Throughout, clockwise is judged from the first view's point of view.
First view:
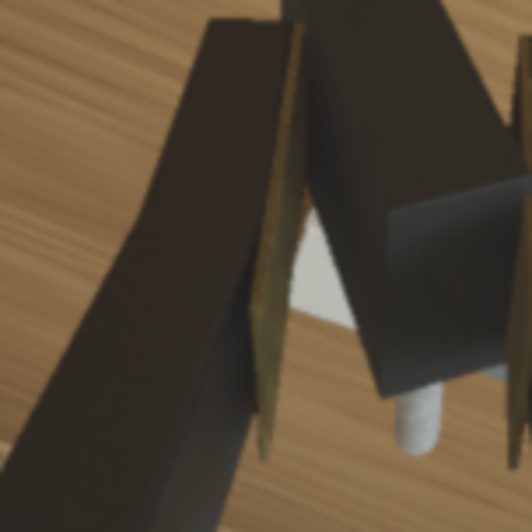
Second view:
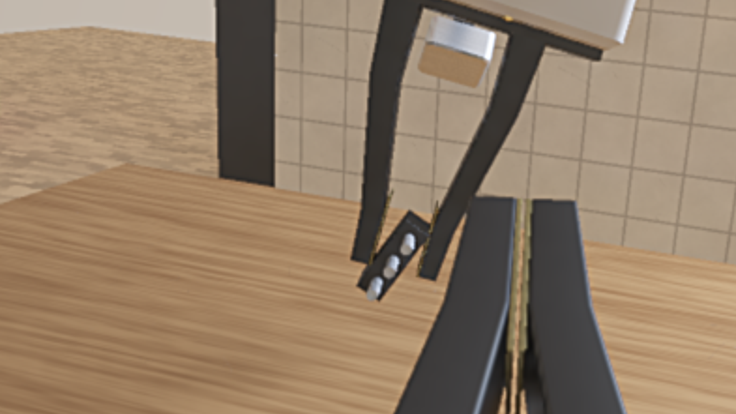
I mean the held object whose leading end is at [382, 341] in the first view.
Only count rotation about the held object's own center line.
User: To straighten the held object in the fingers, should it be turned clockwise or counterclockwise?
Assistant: clockwise
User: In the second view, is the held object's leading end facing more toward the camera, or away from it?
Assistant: toward
